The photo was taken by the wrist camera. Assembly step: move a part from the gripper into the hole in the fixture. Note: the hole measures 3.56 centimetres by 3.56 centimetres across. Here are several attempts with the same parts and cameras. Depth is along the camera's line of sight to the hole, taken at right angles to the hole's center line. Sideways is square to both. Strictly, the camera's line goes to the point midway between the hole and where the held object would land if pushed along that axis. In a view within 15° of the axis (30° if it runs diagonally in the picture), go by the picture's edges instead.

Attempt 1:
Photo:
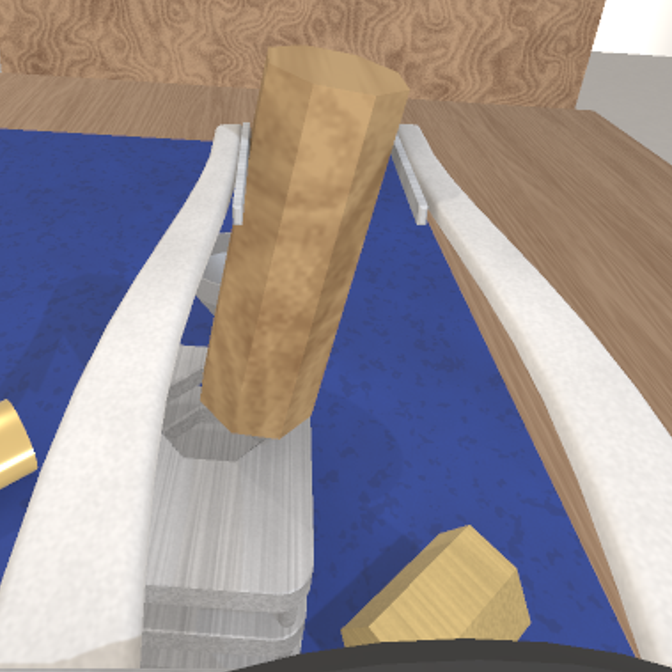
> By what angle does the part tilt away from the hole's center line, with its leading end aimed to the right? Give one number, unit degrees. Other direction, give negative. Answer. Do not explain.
-7.2
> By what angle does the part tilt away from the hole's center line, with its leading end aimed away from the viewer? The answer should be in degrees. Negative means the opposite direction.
-0.2
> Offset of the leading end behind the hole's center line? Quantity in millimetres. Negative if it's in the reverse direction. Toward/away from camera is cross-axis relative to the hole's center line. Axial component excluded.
+0.2
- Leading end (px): (256, 390)

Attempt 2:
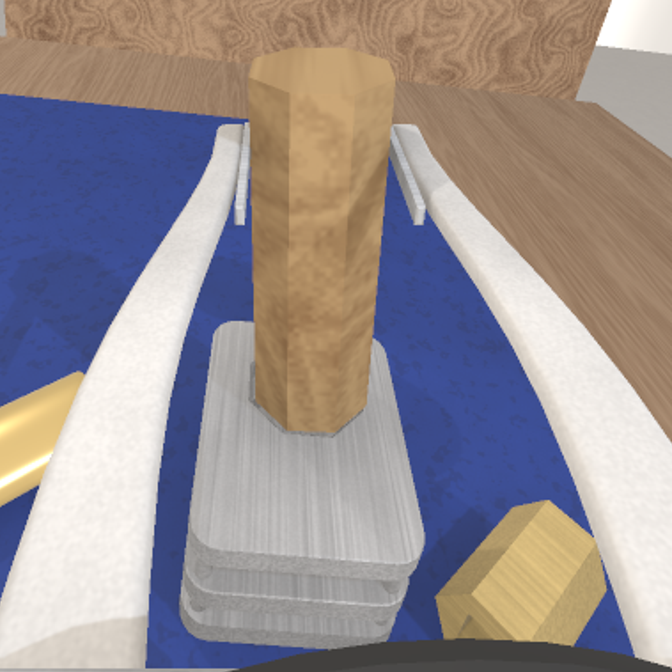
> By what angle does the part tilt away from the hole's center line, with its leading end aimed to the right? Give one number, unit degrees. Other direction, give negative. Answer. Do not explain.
+7.5
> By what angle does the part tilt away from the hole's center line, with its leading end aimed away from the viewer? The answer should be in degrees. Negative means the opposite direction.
+1.7
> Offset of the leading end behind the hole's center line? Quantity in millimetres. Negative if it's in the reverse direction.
-1.8
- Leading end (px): (310, 385)

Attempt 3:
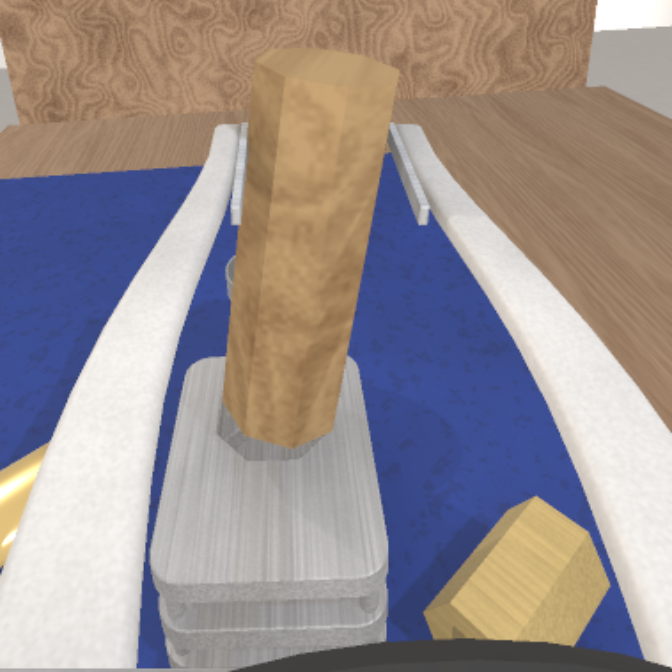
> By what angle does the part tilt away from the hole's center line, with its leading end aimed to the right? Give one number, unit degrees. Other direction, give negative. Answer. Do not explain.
-9.2
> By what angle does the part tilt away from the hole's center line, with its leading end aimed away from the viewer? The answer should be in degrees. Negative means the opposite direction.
+0.7
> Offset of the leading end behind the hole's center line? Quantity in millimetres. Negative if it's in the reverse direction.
-6.1
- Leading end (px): (281, 398)

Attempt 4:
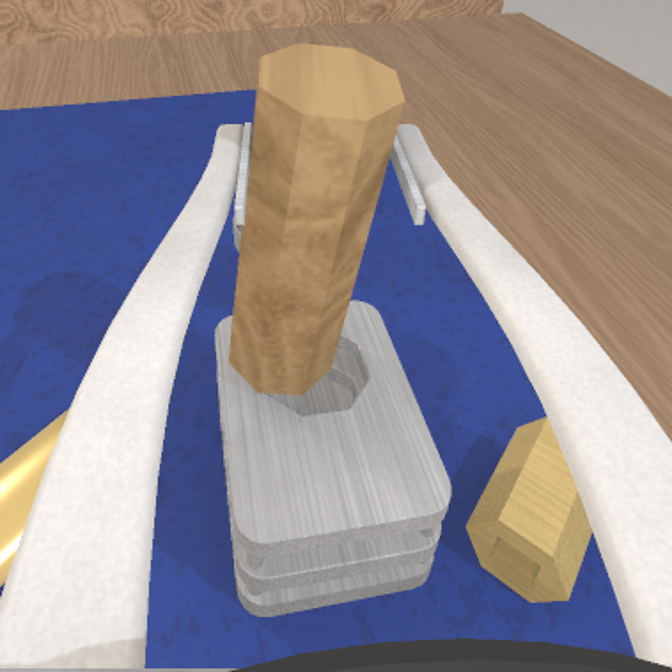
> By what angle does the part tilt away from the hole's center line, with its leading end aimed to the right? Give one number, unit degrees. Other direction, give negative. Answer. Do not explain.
-6.0
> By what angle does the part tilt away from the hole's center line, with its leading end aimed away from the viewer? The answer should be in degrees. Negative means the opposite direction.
+5.1
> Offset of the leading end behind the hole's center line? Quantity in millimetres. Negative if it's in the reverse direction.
+3.7
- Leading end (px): (280, 347)

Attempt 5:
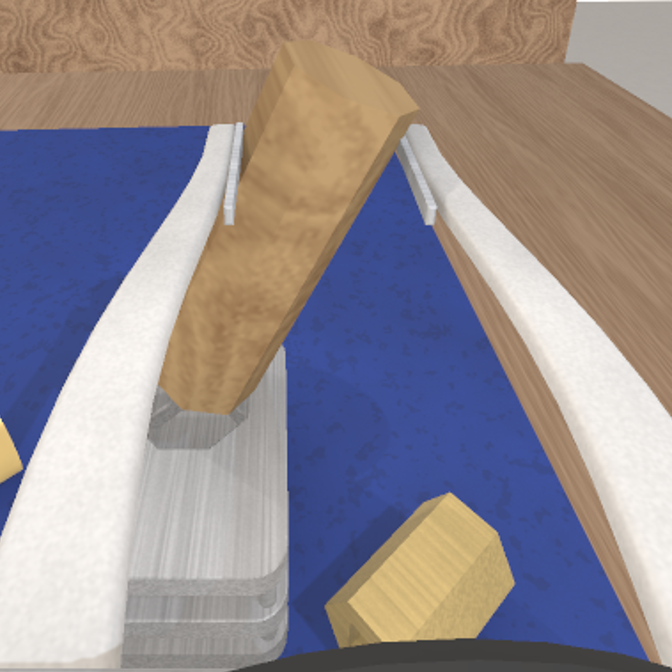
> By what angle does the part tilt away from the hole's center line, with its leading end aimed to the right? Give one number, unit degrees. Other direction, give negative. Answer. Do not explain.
-22.7
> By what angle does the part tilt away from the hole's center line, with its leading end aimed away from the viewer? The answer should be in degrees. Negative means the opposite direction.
+6.0
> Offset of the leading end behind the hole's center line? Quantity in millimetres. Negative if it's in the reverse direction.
+4.6
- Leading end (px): (202, 364)

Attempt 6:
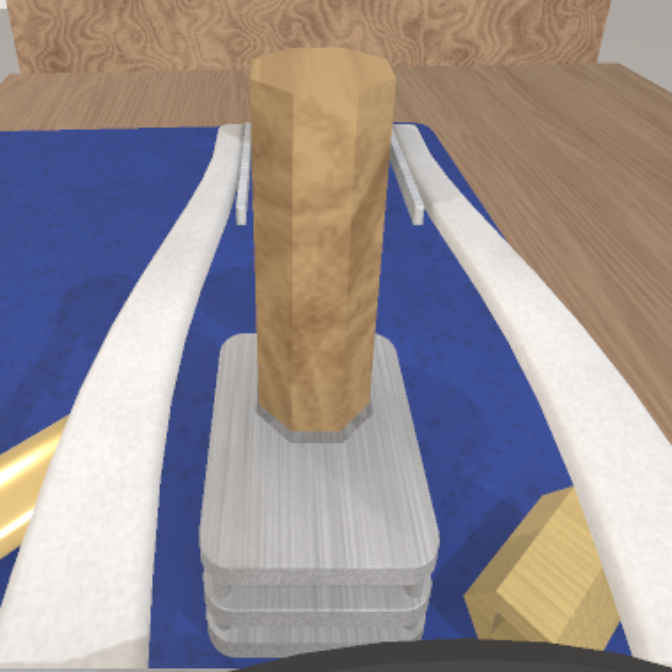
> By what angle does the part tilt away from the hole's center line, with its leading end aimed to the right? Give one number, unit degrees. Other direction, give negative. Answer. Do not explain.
+0.2
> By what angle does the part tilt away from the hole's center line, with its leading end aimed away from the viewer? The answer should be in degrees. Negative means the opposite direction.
0.0
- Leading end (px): (312, 385)

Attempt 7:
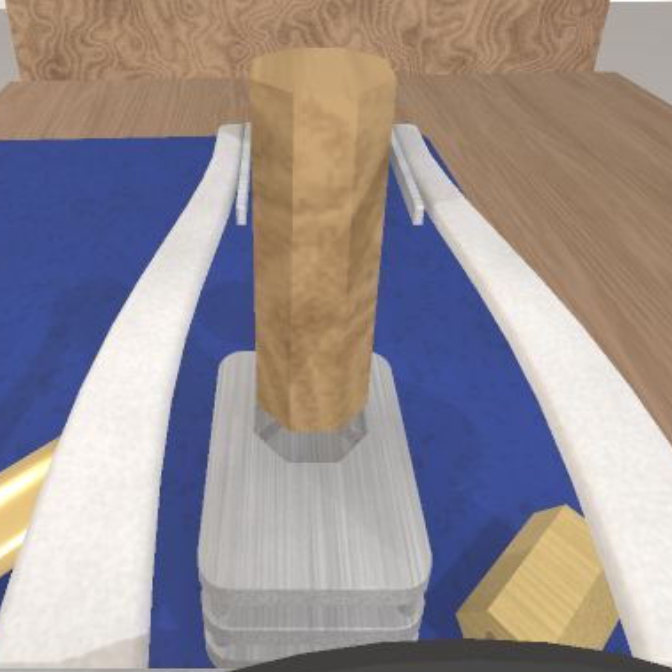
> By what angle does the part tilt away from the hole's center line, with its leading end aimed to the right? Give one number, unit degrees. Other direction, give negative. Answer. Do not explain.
0.0
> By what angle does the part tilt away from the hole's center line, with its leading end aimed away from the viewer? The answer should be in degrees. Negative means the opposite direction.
0.0
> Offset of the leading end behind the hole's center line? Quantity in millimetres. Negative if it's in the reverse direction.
0.0
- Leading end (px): (311, 385)

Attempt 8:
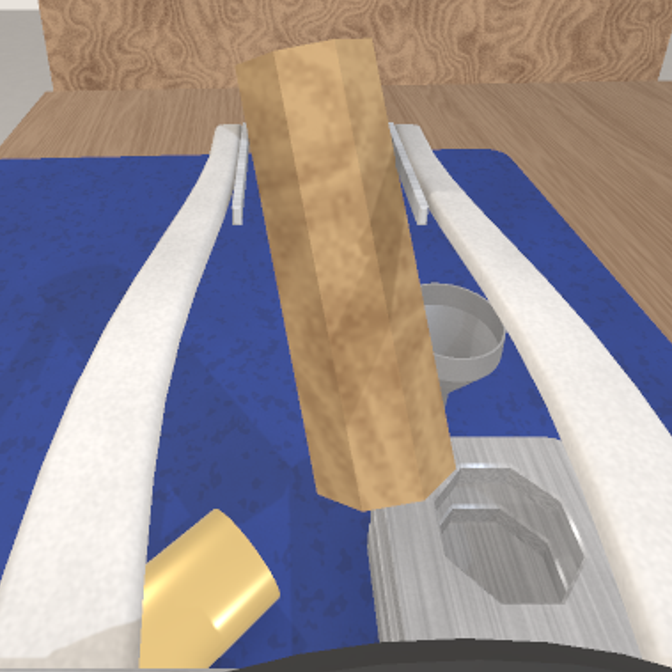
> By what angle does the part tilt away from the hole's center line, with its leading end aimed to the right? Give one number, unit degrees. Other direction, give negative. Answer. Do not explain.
+20.3
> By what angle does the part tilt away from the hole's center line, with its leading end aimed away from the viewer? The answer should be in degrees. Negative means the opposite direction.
-20.4
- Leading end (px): (382, 466)
